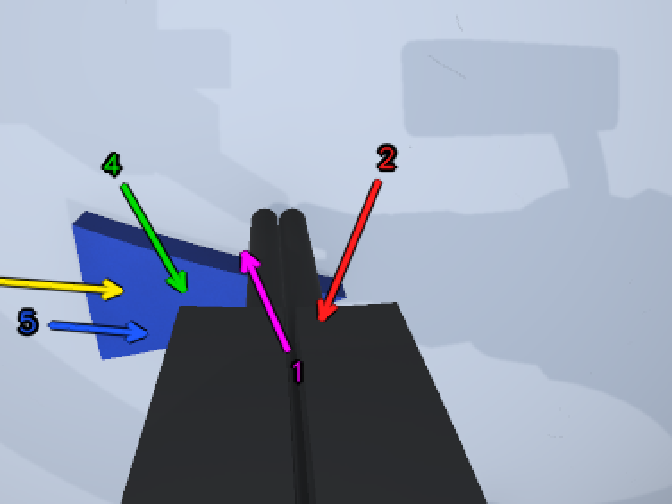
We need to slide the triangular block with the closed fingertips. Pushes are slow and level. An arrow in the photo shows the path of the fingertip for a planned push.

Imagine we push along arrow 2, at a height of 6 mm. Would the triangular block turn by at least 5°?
Yes
